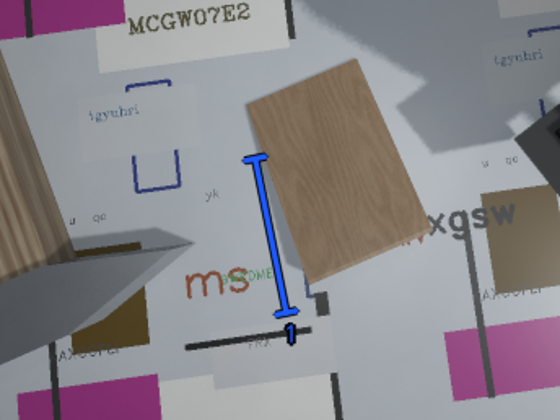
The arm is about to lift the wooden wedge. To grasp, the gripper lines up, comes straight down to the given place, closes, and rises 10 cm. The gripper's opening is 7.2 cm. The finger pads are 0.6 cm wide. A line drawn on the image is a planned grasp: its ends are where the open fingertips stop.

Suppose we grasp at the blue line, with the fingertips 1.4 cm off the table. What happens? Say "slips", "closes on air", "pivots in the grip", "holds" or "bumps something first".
closes on air
